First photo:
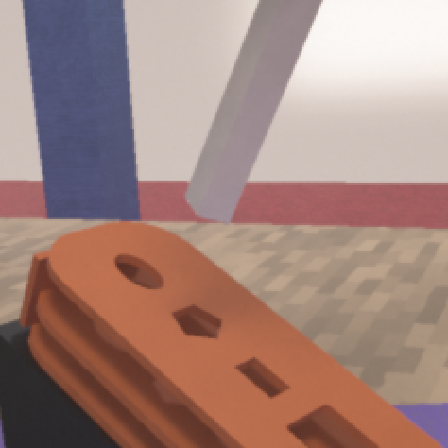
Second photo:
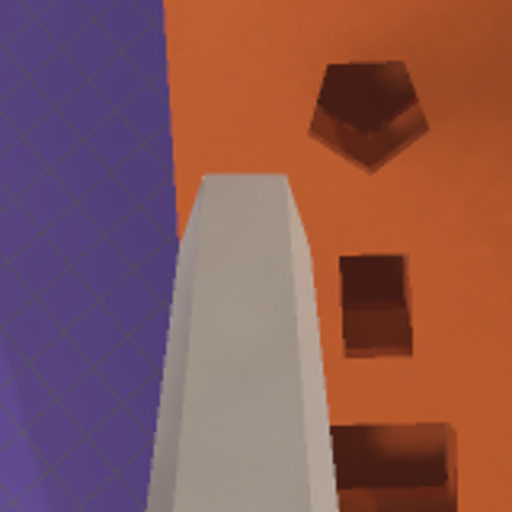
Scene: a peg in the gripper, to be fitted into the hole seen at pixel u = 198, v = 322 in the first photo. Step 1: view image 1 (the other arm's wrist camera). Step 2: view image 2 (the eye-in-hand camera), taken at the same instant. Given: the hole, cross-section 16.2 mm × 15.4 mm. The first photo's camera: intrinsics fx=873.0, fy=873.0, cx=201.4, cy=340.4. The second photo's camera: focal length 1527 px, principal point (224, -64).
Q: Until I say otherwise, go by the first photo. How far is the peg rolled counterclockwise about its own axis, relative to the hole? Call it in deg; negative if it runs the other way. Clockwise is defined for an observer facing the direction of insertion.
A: -4
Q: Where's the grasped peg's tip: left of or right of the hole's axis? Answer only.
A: left
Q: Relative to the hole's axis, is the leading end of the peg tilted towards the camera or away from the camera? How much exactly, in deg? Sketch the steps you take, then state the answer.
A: Leading end at (209, 209)
50 mm back along its center line: (285, 22)
If it were straight, that would be at (276, 20)
The difference has a component of 1.5 px away from the camera
At about 1.26 px/mm, that's 1.5 / 1.26 = 1.2 mm
Its tail end leans asin(1.2 / 50) = 1° that way, so its leading end points towards the camera
=> 1 deg towards
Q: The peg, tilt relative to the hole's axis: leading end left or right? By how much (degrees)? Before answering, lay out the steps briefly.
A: Leading end at (209, 209)
50 mm back along its center line: (285, 22)
If it were straight, that would be at (276, 20)
The difference has a component of 8.7 px right
At about 4.47 px/mm, that's 8.7 / 4.47 = 1.9 mm
Its tail end leans asin(1.9 / 50) = 2° that way, so its leading end points left
=> 2 deg left
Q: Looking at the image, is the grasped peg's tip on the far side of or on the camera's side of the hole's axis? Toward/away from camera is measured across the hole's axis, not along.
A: camera's side
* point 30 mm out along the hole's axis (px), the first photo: (229, 238)
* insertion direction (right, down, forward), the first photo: [-0.29, 0.76, 0.59]
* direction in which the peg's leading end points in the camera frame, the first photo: [-0.33, 0.76, 0.56]
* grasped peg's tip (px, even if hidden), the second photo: (244, 226)
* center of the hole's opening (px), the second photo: (367, 113)
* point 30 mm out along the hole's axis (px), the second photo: (376, 181)
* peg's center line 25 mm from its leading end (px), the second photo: (244, 323)
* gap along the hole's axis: 42.7 mm
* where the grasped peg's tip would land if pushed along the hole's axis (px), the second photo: (259, 120)
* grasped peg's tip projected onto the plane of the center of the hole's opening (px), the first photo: (165, 336)
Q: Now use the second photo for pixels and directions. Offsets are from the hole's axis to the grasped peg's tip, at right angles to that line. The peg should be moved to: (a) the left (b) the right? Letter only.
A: b
